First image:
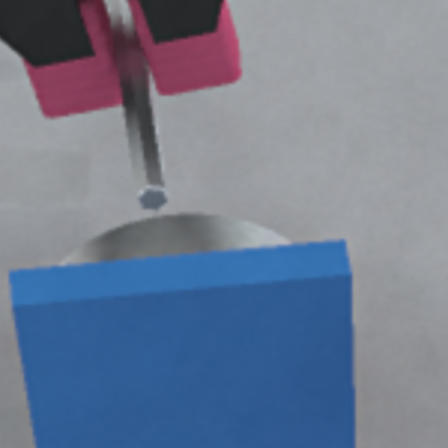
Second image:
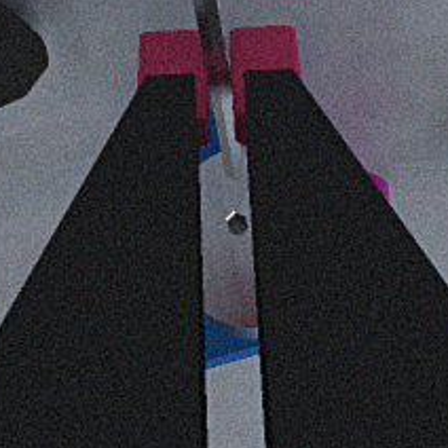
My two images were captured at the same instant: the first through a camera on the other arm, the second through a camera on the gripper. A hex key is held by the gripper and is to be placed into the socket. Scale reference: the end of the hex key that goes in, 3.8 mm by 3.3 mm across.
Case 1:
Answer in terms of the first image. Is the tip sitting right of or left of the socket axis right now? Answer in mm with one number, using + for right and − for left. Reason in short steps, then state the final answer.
Tip at (153, 199), socket at (162, 343)
Gap along the axis ≈ 22.7 mm
Pushed straight in, it lands at (172, 342)
Its miss has a component of 10.3 px right
Scale that way ≈ 9.32 px/mm
Offset = 10.3 / 9.32 = 1.1 mm
Answer: 1.1

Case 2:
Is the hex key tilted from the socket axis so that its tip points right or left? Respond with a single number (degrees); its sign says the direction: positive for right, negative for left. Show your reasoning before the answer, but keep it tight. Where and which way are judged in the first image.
Tip at (153, 199)
30 mm back along its center line: (128, 37)
If it were straight, that would be at (129, 28)
The difference has a component of 2.5 px left
At about 8.43 px/mm, that's 2.5 / 8.43 = 0.3 mm
Its tail end leans asin(0.3 / 30) = 1° that way, so its tip points right
Answer: 1

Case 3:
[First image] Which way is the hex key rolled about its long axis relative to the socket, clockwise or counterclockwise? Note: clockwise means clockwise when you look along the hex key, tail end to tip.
clockwise

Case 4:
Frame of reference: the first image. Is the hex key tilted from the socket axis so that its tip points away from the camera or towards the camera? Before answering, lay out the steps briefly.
Tip at (153, 199)
30 mm back along its center line: (128, 37)
If it were straight, that would be at (129, 28)
The difference has a component of 8.4 px away from the camera
At about 6.82 px/mm, that's 8.4 / 6.82 = 1.2 mm
Its tail end leans asin(1.2 / 30) = 2° that way, so its tip points towards the camera
Answer: towards

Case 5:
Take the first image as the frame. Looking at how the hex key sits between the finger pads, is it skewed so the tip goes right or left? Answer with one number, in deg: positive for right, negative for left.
4
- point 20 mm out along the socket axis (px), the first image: (145, 217)
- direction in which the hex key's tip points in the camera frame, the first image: [0.19, 0.78, -0.60]
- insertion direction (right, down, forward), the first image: [0.18, 0.80, -0.57]
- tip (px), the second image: (235, 170)
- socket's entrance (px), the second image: (237, 223)
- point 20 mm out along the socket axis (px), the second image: (230, 178)
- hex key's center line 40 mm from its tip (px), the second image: (212, 39)
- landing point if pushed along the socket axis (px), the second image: (242, 222)
